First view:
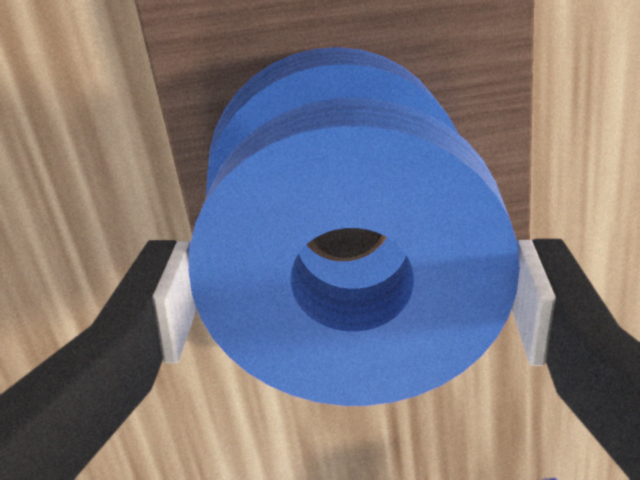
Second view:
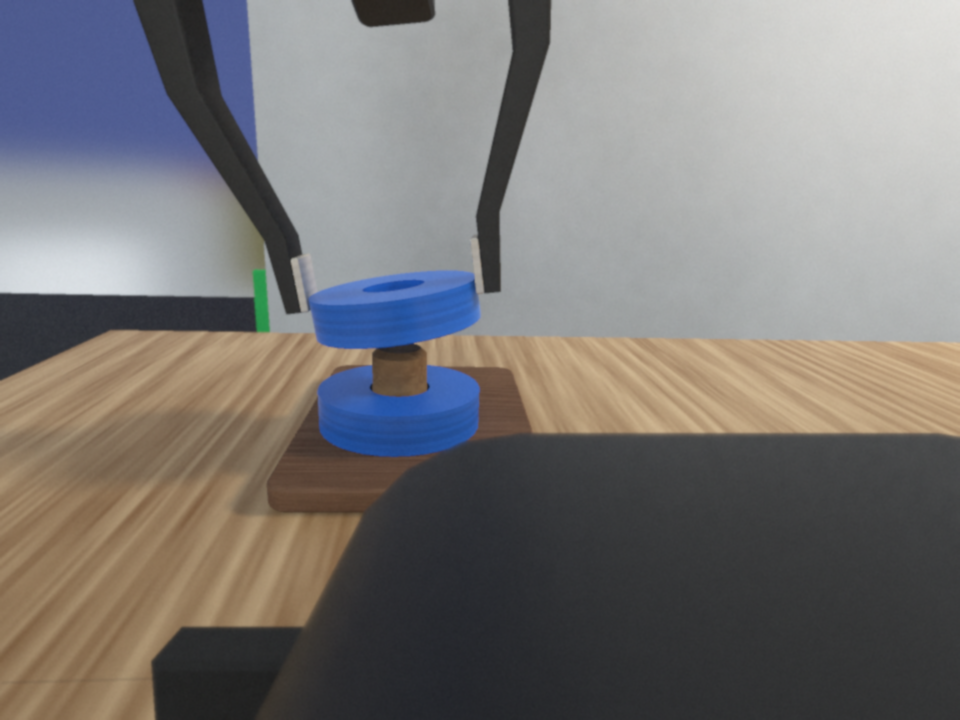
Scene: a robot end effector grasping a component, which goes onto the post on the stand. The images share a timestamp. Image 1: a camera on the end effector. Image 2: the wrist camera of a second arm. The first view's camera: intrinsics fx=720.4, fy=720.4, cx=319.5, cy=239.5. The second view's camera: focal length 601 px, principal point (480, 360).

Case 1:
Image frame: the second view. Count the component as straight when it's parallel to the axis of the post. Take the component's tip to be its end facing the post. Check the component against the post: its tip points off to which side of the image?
Right
